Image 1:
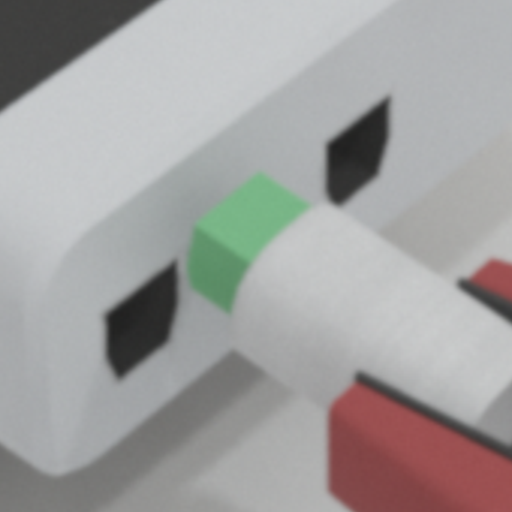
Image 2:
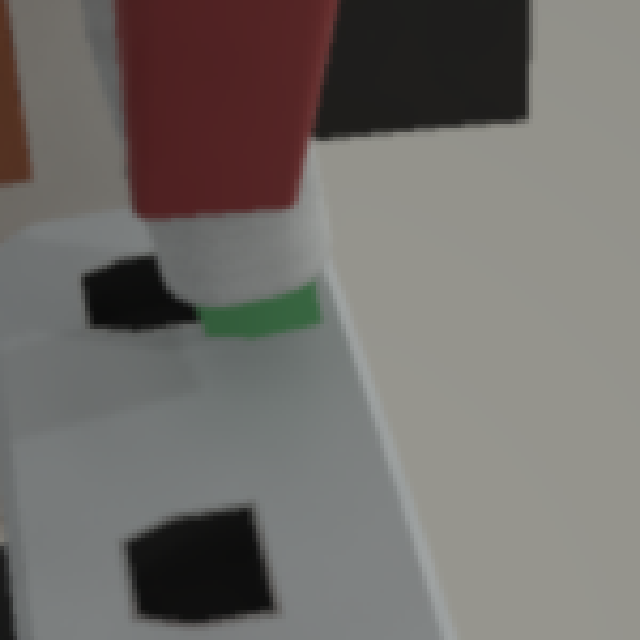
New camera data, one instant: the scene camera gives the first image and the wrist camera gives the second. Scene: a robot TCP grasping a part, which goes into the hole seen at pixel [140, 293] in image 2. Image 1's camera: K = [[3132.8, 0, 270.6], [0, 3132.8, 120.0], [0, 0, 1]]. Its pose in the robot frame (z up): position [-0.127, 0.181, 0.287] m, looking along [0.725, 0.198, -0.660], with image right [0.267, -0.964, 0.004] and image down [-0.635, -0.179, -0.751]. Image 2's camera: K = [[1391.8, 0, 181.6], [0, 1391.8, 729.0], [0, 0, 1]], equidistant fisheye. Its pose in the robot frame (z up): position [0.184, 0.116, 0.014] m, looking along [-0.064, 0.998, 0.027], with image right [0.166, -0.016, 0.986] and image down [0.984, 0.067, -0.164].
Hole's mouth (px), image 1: (142, 323)
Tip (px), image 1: (219, 232)
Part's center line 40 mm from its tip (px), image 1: (493, 420)
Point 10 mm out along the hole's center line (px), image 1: (204, 363)
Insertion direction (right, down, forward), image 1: [-0.75, -0.44, 0.49]
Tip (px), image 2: (256, 296)
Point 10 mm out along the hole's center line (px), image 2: (133, 227)
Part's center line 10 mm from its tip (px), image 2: (241, 232)
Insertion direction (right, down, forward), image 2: [0.06, 0.49, 0.87]
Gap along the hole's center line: 4.8 mm
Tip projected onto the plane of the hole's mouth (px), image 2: (257, 327)
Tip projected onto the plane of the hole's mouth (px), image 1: (188, 214)
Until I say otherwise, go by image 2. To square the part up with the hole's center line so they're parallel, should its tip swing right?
No
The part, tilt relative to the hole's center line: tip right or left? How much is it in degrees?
Right, 8 deg
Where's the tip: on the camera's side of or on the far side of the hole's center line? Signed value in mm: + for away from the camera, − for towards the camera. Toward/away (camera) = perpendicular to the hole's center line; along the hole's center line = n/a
-7.0
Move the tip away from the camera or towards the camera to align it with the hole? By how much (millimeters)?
Away, 7.0 mm
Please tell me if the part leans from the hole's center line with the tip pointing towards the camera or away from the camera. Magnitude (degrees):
Away, 4 deg
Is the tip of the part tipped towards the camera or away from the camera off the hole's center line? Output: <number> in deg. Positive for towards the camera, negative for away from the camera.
-4
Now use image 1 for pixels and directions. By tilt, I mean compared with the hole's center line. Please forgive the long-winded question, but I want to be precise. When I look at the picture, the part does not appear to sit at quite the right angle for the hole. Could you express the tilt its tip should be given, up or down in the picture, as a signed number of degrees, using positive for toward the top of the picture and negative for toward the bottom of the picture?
-3°
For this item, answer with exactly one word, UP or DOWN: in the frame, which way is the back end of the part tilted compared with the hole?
DOWN
